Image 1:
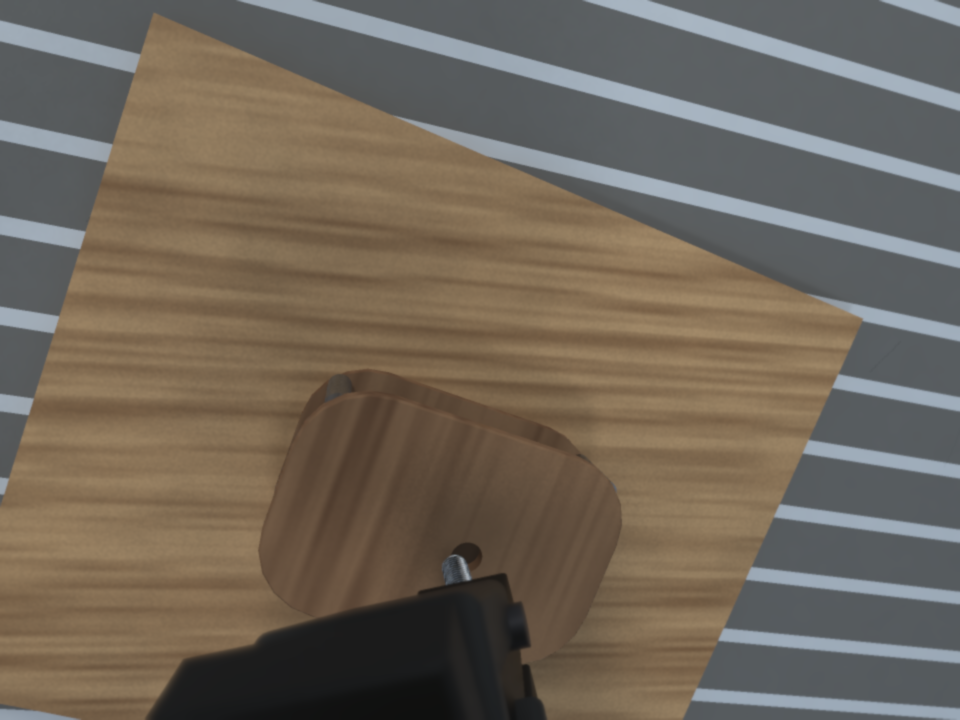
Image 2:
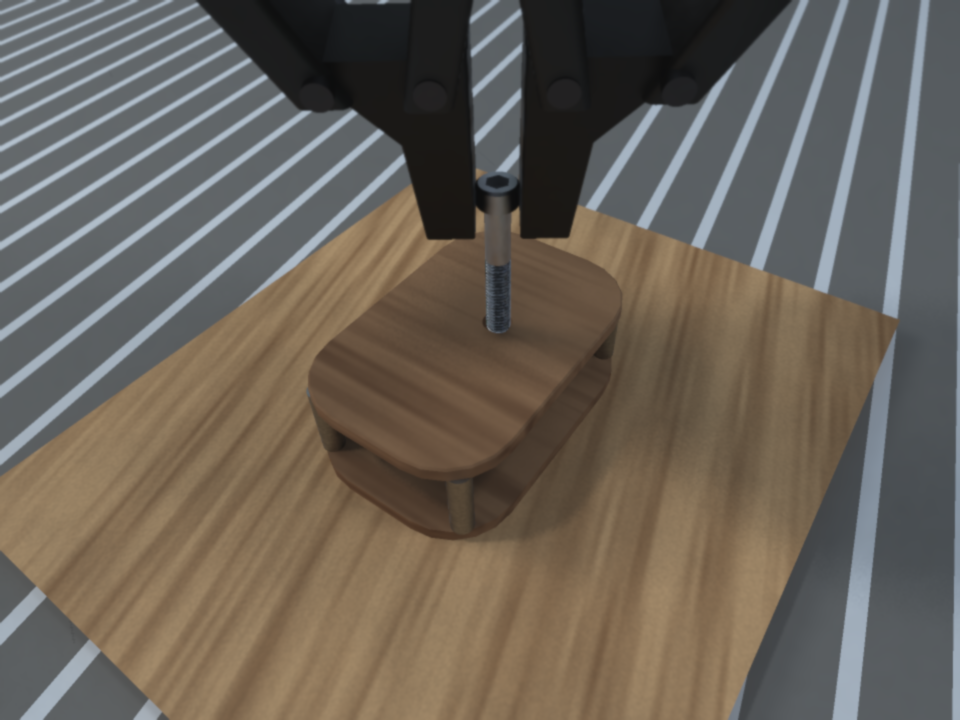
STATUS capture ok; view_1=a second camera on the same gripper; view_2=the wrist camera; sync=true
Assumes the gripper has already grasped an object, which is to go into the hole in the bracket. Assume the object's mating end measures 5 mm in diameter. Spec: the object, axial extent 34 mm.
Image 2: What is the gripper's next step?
Shift the object 2.7 mm farther from the camera. Then slide it straight in.
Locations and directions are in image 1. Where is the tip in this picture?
(454, 566)
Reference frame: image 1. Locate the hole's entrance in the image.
(466, 557)
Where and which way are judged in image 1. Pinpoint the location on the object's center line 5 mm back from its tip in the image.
(457, 578)
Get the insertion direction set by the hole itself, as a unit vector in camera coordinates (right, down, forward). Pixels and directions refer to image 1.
[-0.17, -0.18, 0.97]
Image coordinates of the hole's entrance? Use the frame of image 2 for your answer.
(497, 321)
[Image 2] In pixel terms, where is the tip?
(498, 325)
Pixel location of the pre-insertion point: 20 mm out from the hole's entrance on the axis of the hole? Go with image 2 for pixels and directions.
(496, 244)
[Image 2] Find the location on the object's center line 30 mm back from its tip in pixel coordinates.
(497, 200)
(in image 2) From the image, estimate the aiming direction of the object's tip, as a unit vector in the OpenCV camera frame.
[0.02, 0.69, 0.72]
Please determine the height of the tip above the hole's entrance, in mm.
1.4 mm
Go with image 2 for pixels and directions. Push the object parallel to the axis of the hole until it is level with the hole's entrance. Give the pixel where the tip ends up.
(498, 330)
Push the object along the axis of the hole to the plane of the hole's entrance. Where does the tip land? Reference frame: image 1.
(453, 562)
